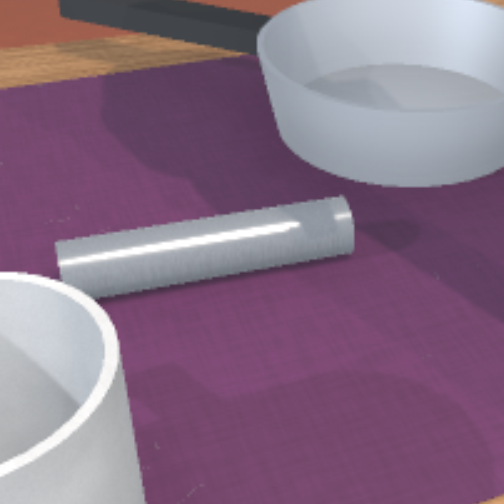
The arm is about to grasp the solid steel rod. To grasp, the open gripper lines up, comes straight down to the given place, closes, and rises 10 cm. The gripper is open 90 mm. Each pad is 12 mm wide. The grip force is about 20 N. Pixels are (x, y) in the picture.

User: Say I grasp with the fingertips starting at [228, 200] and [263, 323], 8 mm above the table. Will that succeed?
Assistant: Yes
